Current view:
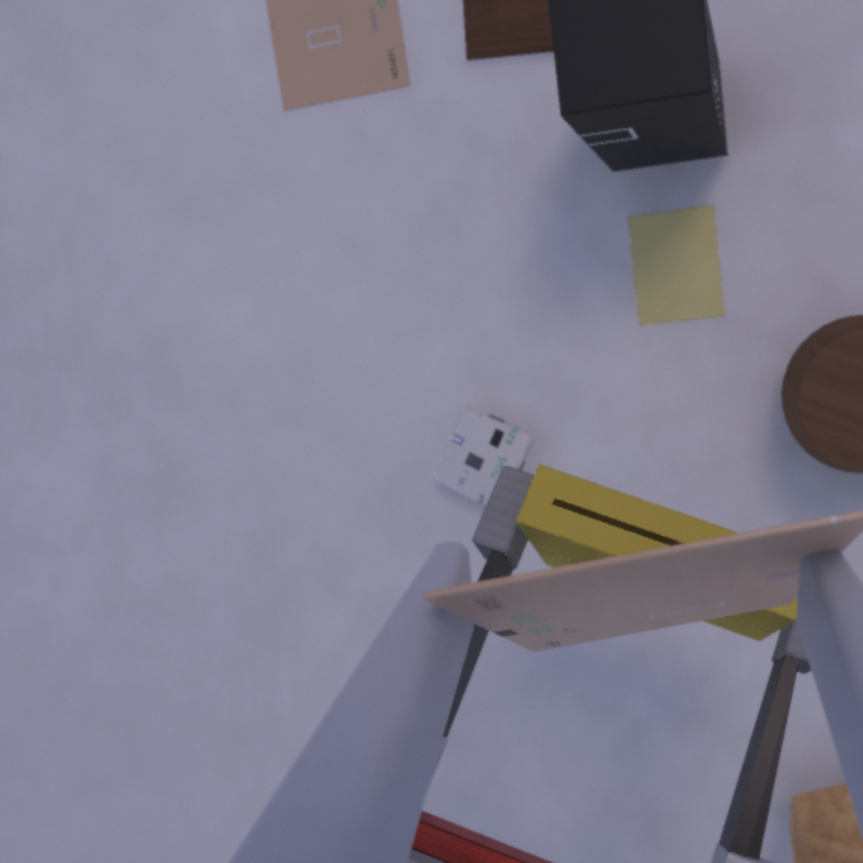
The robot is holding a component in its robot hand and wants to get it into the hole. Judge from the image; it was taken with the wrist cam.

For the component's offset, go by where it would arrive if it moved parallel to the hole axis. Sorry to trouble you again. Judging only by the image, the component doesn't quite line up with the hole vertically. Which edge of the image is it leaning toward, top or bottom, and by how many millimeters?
Bottom, 21.1 mm
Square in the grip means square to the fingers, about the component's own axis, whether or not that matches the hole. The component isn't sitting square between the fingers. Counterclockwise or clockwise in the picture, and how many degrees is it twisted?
Counterclockwise, 10°
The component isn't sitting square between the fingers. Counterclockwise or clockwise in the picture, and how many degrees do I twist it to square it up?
Clockwise, 10°
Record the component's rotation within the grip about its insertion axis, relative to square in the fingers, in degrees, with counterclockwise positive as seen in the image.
+10°
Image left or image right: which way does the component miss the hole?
Image left
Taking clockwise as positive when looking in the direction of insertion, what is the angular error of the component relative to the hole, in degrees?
-30°
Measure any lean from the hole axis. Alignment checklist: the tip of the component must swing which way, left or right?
left
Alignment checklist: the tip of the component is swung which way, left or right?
right
